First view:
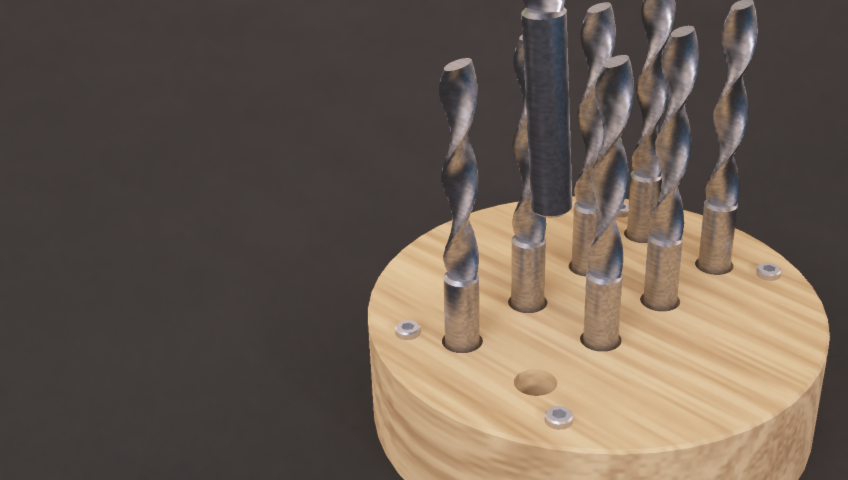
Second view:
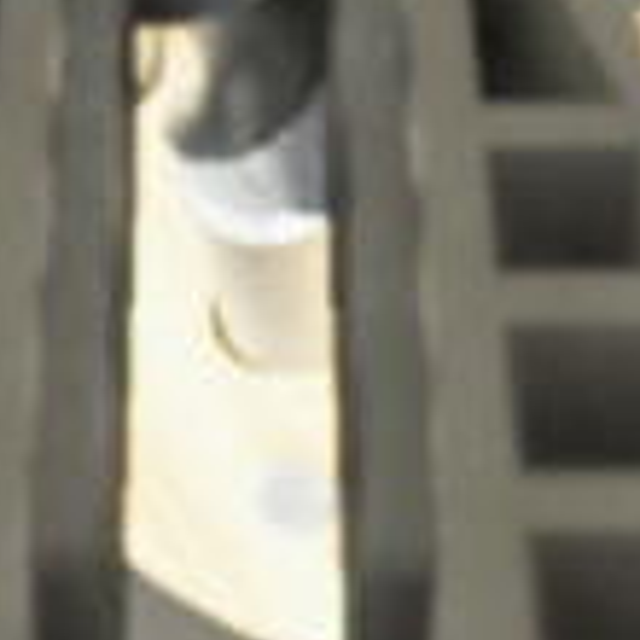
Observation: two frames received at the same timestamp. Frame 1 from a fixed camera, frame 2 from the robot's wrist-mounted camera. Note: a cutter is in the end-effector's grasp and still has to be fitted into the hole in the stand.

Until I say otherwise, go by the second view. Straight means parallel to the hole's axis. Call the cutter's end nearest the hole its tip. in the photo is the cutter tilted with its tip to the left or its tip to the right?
right

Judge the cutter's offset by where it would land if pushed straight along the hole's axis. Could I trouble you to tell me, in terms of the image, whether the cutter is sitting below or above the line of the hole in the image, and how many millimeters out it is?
Below, 5.9 mm

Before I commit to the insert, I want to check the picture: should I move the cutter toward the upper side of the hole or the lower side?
Move it toward the upper side in the picture.

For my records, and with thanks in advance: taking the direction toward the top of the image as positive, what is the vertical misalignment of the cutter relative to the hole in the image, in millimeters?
-5.9 mm
